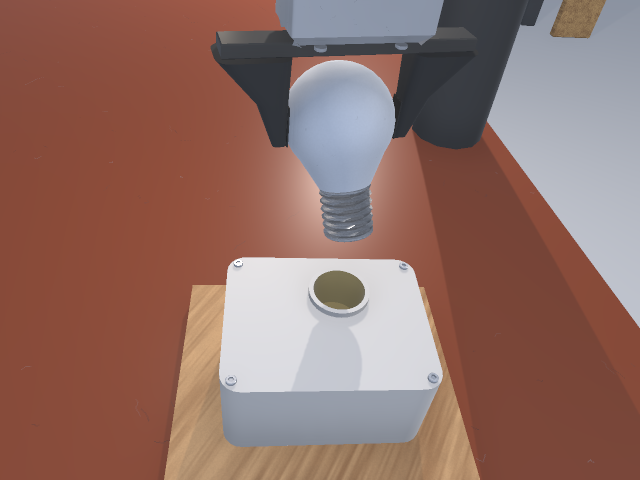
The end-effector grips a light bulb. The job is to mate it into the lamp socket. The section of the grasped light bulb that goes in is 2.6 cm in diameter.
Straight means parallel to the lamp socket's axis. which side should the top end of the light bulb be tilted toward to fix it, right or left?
right
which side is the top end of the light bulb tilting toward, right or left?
left
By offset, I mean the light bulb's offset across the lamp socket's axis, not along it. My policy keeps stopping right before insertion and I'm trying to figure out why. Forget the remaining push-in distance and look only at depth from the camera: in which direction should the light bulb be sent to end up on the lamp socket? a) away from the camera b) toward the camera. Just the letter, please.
b
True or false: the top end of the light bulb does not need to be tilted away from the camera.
True
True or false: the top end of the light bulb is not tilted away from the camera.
False
